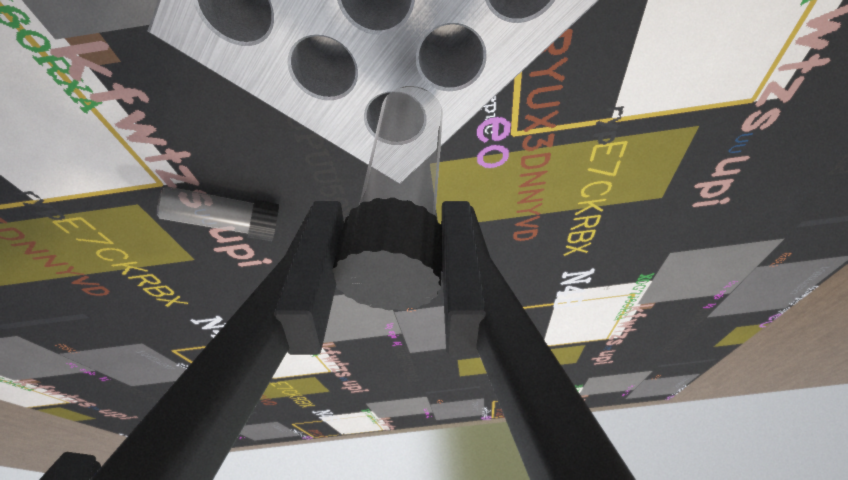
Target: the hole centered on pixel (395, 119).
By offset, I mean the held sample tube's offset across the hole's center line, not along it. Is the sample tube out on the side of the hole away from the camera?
No
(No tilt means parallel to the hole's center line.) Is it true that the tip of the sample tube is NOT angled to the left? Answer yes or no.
yes
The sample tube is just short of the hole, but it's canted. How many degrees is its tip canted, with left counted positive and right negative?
-4°
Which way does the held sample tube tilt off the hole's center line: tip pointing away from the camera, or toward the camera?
Toward
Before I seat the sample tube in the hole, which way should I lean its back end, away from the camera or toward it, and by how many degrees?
Toward the camera, by 2 degrees.
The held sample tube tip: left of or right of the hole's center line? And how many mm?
Right, 5.7 mm
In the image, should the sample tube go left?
Yes
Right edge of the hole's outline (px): (424, 121)
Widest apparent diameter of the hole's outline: 58 px
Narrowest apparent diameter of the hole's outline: 49 px
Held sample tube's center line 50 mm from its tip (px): (394, 232)
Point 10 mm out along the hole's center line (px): (394, 136)
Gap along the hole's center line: 13.1 mm
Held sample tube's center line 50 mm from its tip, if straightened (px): (408, 230)
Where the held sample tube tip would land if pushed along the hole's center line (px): (413, 89)
